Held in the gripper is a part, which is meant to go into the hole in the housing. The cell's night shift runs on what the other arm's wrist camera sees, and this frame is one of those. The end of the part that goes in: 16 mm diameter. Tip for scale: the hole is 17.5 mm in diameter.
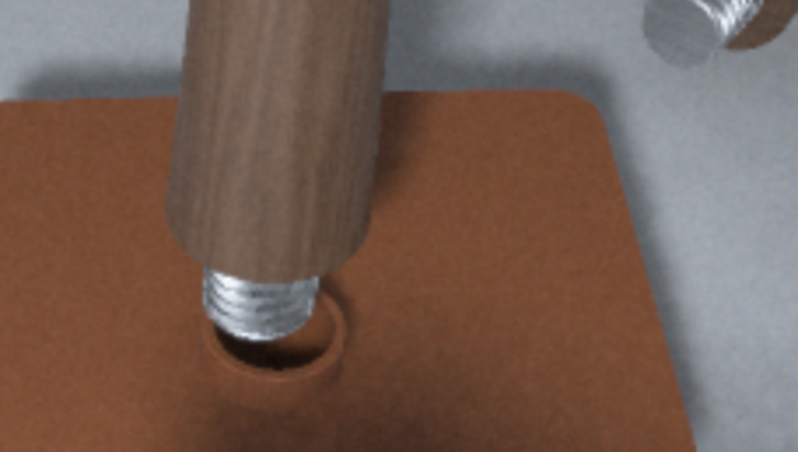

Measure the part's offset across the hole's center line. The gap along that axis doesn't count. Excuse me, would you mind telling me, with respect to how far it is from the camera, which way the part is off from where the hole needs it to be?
Too near the camera
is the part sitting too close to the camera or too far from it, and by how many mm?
too close to the camera, 3 mm
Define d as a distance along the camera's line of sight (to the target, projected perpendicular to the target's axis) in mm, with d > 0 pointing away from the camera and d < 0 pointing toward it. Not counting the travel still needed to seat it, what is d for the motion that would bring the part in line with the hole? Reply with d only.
3
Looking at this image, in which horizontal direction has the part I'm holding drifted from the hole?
To the left.
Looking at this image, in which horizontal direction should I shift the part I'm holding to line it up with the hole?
To the right.
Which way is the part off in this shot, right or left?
It's off to the left.
